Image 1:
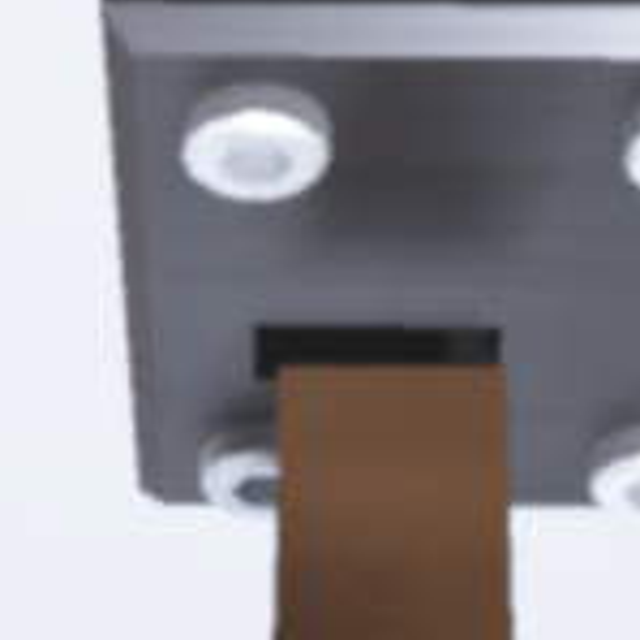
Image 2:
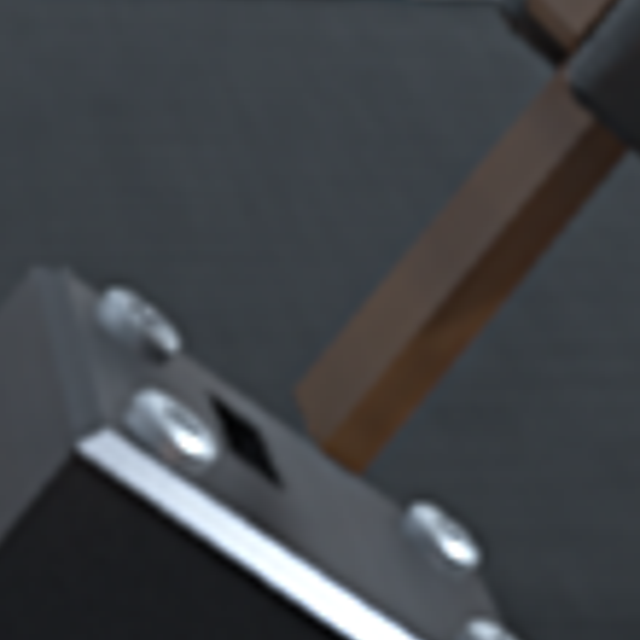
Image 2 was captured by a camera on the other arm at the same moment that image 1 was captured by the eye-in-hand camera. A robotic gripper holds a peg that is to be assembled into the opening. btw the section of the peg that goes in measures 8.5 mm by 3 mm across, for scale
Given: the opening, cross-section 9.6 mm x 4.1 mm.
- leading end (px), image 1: x=393, y=380
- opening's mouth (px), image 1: x=376, y=353
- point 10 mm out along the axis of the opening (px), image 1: x=375, y=616
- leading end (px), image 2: x=322, y=436
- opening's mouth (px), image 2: x=244, y=439
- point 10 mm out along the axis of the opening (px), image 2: x=355, y=306
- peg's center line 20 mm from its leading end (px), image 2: x=545, y=168
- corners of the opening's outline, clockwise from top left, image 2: x=205, y=388, x=259, y=426, x=286, y=493, x=229, y=453
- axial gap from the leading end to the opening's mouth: 2.9 mm
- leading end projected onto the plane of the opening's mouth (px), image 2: x=290, y=475
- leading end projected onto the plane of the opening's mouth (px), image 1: x=393, y=308
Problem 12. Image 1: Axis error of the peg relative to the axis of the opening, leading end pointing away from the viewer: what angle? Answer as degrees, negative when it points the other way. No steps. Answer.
0
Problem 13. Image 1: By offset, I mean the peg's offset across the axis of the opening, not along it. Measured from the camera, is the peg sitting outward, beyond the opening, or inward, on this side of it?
Inward
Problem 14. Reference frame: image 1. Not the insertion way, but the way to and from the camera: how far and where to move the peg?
3.3 mm farther from the camera
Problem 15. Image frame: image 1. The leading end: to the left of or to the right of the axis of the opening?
right
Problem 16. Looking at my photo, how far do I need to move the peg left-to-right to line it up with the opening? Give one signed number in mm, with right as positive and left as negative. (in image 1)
-0.6 mm
